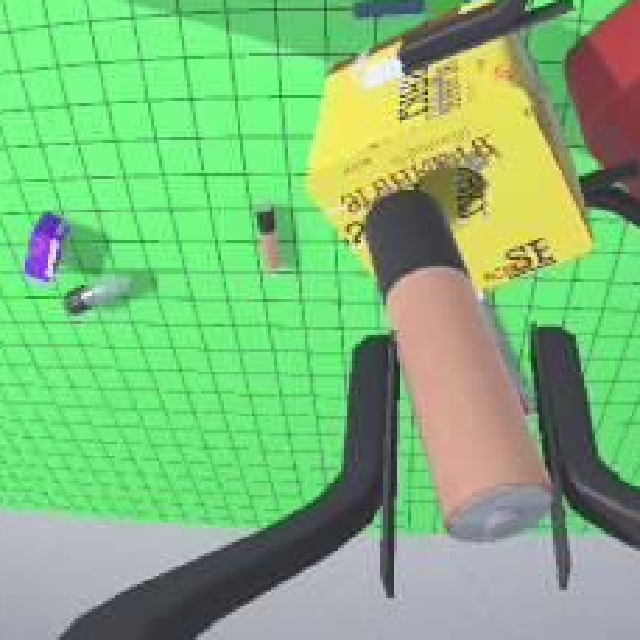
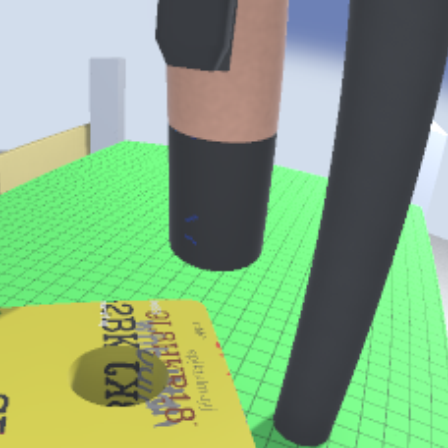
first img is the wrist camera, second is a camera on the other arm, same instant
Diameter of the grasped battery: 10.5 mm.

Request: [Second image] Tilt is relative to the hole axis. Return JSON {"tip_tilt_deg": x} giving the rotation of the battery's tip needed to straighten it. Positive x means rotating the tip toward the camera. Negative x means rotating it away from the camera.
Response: {"tip_tilt_deg": 12.3}
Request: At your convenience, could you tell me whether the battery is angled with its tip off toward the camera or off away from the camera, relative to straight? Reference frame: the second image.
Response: Away
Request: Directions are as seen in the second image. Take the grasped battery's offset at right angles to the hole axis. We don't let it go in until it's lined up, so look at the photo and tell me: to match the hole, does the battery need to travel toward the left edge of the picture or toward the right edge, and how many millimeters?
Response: Toward the left edge, 10.8 mm
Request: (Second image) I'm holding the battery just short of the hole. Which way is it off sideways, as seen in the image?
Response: Right.
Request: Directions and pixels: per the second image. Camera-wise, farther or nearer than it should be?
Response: Farther
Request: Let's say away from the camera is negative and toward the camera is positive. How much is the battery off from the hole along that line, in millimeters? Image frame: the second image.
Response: -3.7 mm
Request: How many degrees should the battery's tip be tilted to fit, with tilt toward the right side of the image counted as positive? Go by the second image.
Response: -2.2°
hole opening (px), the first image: (451, 199)
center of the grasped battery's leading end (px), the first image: (403, 221)
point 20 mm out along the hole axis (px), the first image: (456, 290)
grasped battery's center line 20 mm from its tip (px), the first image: (439, 329)
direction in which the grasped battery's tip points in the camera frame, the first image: [-0.24, -0.71, 0.66]
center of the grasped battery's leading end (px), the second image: (215, 246)
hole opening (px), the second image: (118, 373)
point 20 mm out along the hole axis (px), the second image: (116, 225)
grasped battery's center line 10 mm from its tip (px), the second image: (220, 169)
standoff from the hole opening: 16.6 mm
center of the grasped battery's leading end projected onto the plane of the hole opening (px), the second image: (203, 362)
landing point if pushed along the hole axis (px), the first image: (405, 150)
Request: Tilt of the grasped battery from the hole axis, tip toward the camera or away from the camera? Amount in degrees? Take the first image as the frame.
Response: 1.6° away
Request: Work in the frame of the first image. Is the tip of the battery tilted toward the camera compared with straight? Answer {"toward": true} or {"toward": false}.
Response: {"toward": false}
